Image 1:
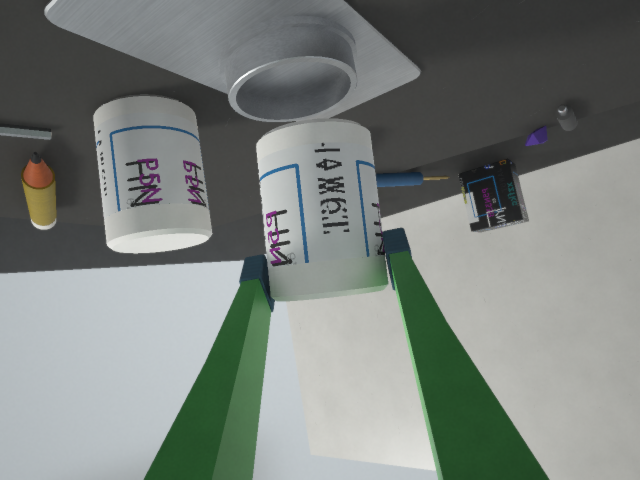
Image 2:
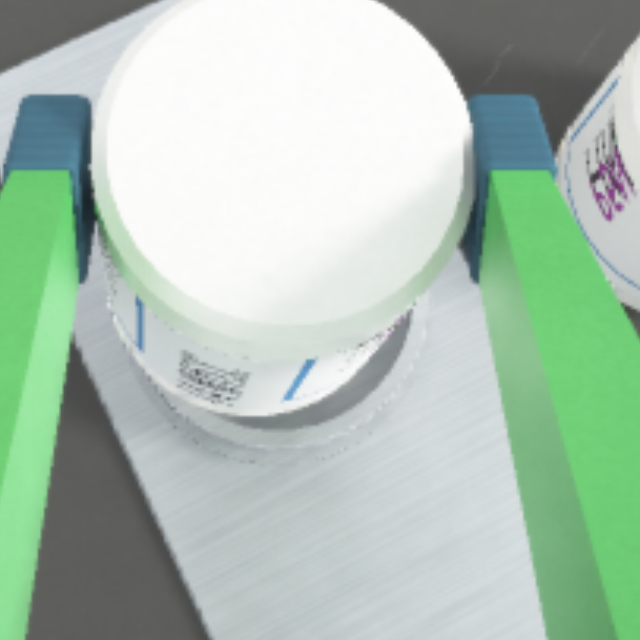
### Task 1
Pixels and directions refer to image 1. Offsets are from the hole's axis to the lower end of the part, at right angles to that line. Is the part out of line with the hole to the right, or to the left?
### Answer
right
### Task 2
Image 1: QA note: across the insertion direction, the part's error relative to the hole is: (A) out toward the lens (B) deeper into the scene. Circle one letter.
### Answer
A
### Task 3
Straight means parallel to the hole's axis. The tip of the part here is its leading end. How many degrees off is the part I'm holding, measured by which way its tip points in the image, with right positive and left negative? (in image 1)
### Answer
4°
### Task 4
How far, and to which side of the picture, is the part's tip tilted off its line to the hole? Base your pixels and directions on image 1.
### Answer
4° to the right
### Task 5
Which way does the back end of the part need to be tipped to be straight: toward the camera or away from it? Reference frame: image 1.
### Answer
The back end needs to be tipped toward the camera.
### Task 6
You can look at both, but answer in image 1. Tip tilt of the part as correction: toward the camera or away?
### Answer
As correction, the tip should be tilted 3° away from the camera.
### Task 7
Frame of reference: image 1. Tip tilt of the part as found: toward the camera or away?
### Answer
As found, the tip is tilted 3° toward the camera.
